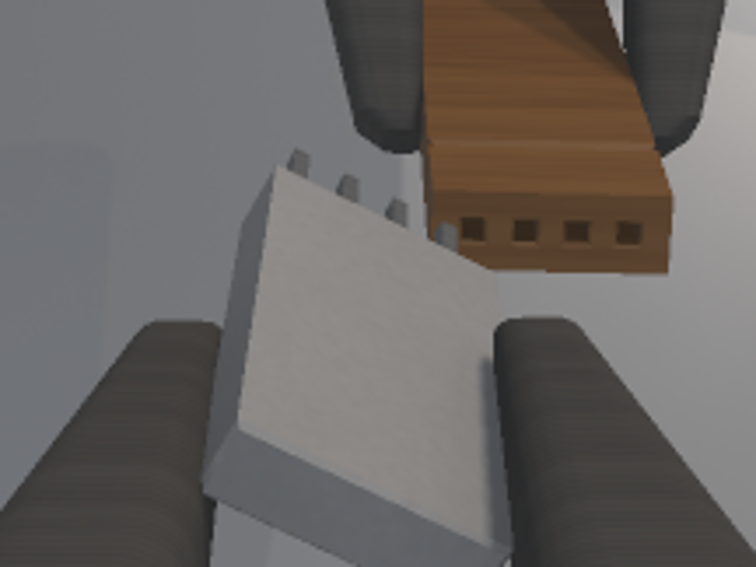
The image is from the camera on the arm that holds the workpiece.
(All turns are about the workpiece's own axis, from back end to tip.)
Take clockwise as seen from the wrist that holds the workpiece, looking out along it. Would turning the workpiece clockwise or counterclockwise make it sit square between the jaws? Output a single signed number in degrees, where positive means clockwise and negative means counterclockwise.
-28
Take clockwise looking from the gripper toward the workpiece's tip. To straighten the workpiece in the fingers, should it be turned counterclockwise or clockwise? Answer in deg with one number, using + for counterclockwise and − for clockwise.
28
